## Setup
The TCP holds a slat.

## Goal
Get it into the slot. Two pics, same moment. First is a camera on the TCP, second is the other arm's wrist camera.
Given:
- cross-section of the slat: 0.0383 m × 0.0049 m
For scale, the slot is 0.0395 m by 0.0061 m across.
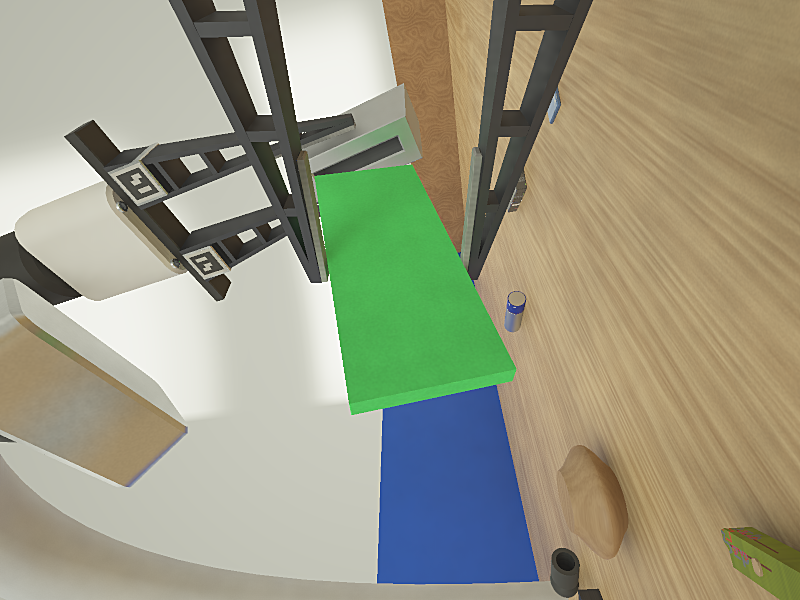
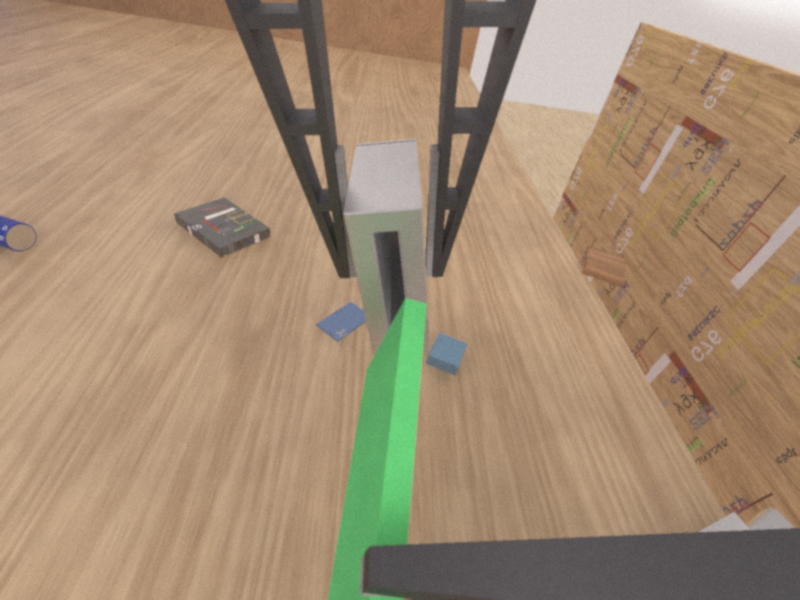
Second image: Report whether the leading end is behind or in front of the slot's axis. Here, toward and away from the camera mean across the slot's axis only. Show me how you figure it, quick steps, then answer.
The second image: leading end at [392, 340], slot at [393, 293]
The first image: leading end at [364, 175], slot at [357, 162]
Let g be the gap along the axis, d the offset away from the second image's camera, and s the offset to the right in the second image
s ≈ -0.3 mm
In the second image it looks 12.2 mm out along the axis: 0.66 g + 0.75 d = 12.2
In the first image it looks 4.1 mm out along the axis: 0.42 g - 0.46 d - 0.78 s = 4.1
Solving: g = 13.8 mm, d = 4.2 mm
Answer: Behind
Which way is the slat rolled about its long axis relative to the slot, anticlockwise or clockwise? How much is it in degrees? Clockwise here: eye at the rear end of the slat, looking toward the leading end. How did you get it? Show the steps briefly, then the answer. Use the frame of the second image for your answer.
Across its leading end, its midline runs from [383, 338] to [401, 342]
Matched to the slot, that would run from [383, 340] to [401, 341]
So it's rolled about 23° clockwise
Answer: Clockwise, 23°
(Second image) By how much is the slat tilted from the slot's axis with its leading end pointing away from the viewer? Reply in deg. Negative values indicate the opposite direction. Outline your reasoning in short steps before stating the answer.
If it were straight, the slat would be seen about 48° from end-on
It's seen about 59° from end-on
Its rear end leans 59 - 48 = 11° away from the viewer, so its leading end points toward the viewer
Answer: -11
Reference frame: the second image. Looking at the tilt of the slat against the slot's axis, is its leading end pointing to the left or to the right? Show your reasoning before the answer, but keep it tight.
Leading end at [392, 340]
50 mm back along its center line: [361, 572]
If it were straight, that would be at [390, 565]
The difference has a component of 30.3 px to the left
At about 5.7 px/mm, that's 30.3 / 5.7 = 5.3 mm
Its rear end leans asin(5.3 / 50) = 6° that way, so its leading end points to the right
Answer: Right
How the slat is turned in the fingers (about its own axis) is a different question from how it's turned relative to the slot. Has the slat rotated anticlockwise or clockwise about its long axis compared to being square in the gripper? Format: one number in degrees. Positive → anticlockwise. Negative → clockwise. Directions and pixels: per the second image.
0
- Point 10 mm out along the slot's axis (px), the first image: [355, 173]
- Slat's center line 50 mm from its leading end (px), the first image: [390, 255]
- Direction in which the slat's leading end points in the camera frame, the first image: [-0.22, -0.71, 0.67]
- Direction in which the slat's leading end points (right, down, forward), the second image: [0.10, -0.80, 0.59]
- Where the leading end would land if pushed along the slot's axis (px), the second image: [392, 304]
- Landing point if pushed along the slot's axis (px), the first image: [366, 160]
